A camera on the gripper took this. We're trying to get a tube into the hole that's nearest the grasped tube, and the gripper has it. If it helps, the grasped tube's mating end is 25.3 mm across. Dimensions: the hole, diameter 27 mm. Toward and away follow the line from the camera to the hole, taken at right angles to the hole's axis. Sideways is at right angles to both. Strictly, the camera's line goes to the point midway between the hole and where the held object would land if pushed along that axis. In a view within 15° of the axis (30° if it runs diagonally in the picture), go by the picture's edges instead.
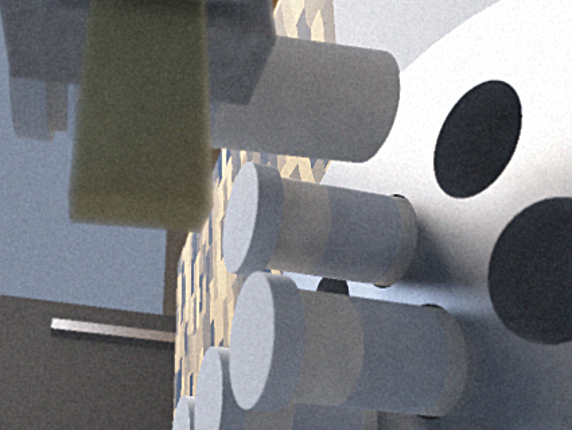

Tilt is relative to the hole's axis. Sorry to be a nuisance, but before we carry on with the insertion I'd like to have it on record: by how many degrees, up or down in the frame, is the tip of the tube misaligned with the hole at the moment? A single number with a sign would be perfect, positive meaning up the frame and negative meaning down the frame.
+4°

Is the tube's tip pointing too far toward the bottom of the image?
No

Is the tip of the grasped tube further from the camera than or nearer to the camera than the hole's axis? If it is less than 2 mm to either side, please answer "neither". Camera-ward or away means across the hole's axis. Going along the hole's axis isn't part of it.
further

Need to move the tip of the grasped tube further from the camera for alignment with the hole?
no

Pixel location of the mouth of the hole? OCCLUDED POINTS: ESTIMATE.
[472, 140]

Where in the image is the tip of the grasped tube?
[372, 109]

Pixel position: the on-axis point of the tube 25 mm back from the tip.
[269, 96]

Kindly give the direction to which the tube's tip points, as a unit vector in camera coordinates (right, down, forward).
[0.99, 0.07, 0.15]

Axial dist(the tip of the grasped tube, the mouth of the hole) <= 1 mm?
no

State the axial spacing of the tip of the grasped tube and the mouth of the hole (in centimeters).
2.20 cm

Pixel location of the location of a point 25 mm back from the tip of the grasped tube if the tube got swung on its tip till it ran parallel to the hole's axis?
[270, 88]

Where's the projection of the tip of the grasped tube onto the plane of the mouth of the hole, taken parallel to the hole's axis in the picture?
[456, 126]

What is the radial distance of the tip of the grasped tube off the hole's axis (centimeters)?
0.79 cm
